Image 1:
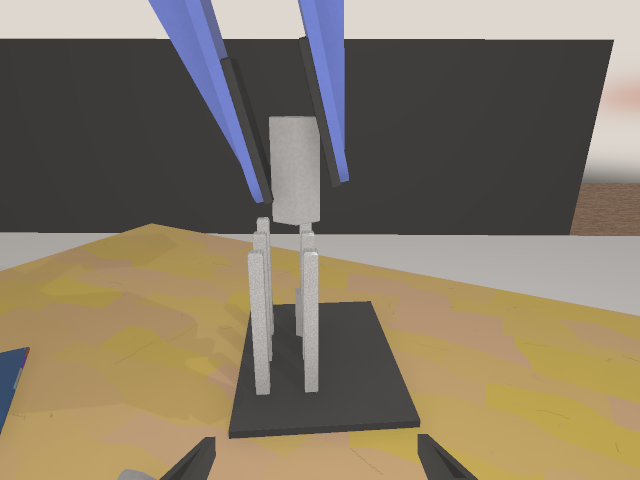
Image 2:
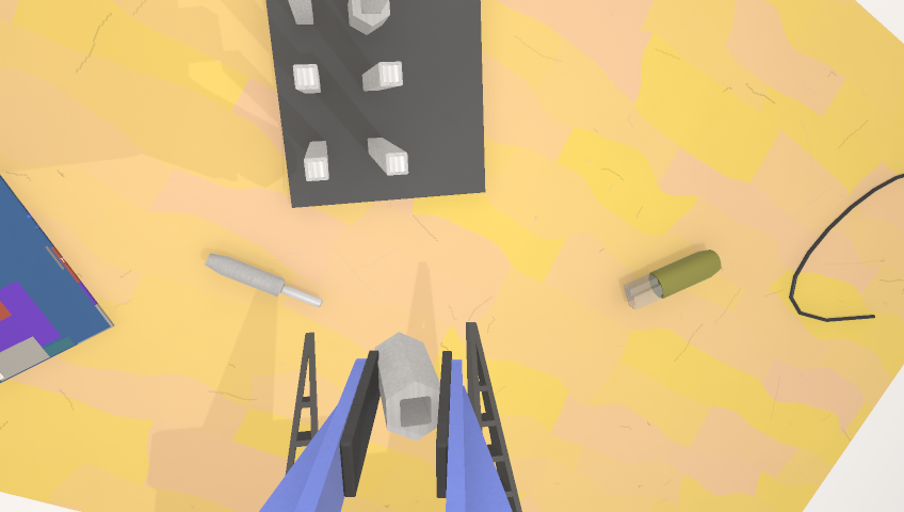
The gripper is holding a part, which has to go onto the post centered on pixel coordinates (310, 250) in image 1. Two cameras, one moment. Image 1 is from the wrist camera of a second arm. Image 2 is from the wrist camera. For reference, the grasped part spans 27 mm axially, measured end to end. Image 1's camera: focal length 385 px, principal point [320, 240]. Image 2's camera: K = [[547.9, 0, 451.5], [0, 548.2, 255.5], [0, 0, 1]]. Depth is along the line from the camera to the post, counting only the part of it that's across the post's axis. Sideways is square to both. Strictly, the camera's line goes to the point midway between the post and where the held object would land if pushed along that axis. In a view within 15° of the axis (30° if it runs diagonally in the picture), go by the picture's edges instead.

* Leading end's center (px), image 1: [296, 218]
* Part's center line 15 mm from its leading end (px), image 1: [295, 163]
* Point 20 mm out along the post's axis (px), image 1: [310, 203]
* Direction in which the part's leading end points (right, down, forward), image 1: [0.00, 0.94, 0.33]
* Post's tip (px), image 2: [397, 164]
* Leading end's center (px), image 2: [399, 357]
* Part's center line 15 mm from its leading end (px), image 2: [407, 384]
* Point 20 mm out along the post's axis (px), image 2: [407, 172]
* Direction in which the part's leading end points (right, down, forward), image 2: [-0.22, -0.26, 0.94]
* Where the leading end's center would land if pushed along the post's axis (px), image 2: [388, 318]
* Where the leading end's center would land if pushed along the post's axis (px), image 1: [298, 305]
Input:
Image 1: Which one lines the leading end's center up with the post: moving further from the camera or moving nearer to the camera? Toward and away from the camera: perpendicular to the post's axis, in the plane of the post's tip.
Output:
Further
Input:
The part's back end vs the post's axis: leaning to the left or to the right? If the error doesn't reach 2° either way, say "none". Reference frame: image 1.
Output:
none
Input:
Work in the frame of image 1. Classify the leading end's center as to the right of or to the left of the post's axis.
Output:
Left
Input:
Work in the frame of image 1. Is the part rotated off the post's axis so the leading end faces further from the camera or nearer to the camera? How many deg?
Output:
0°
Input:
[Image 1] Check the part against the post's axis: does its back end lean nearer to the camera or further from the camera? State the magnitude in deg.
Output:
0°
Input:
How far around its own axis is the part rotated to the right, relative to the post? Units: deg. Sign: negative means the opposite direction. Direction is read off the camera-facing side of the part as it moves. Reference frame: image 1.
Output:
-2
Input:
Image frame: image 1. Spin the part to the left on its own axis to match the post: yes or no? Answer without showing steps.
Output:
No
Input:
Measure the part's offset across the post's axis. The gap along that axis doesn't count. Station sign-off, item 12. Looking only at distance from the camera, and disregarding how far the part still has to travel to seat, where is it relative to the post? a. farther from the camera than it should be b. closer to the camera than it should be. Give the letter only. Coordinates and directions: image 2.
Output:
a
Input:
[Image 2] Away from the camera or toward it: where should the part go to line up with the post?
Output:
Toward it
